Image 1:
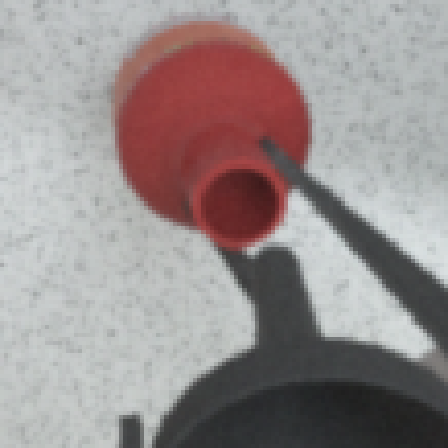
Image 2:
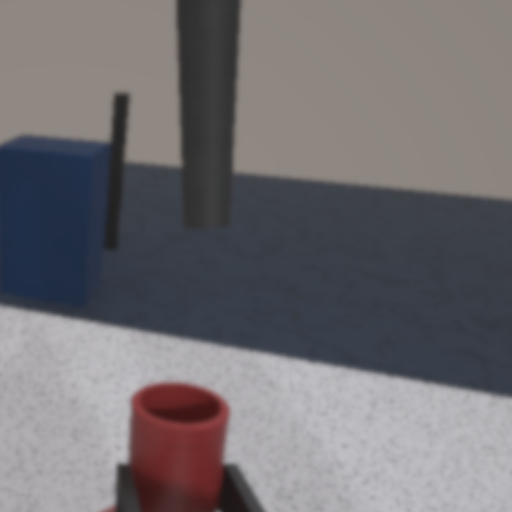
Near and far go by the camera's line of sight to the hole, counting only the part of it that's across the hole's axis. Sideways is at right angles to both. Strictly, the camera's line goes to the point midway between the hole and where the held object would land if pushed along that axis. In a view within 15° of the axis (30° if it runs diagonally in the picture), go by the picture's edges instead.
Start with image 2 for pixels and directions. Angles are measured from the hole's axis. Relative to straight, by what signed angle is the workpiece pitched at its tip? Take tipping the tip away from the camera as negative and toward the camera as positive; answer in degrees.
+3°
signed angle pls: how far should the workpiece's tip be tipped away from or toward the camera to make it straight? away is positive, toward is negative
+3°
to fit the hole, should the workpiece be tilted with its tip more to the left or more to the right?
left
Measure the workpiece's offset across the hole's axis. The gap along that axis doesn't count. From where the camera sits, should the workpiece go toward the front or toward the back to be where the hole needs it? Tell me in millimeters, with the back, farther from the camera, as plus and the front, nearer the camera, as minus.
-2.0 mm
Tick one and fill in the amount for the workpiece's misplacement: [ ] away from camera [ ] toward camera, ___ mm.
Away from camera, 2.0 mm
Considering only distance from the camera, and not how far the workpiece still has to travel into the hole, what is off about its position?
It is too far from the camera
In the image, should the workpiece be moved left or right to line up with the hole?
Left
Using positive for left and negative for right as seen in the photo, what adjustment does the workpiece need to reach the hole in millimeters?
+2.5 mm
